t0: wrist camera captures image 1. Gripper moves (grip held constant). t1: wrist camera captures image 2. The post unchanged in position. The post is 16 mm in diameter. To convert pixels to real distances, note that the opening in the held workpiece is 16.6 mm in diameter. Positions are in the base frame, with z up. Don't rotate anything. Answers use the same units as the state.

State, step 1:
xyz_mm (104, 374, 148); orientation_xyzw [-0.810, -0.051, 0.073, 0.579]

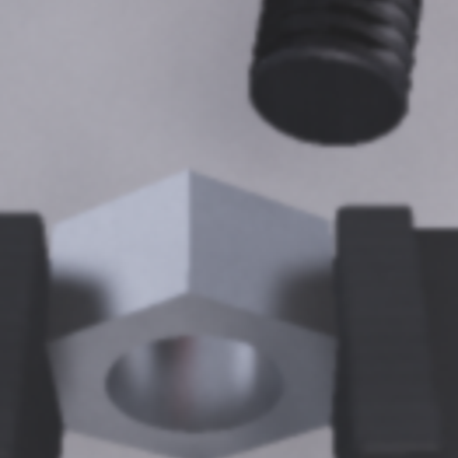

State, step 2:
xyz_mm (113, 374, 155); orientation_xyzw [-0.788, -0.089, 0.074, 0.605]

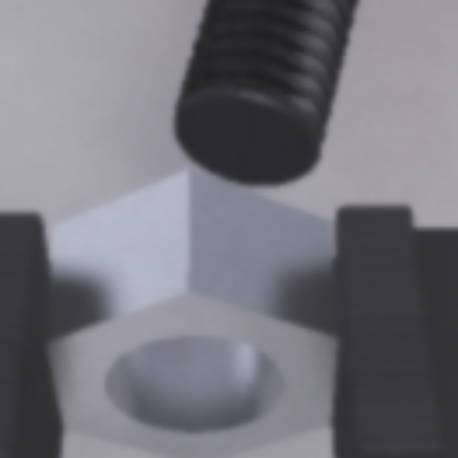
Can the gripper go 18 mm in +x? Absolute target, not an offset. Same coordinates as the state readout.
(131, 374, 155)
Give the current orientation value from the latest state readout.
[-0.788, -0.089, 0.074, 0.605]
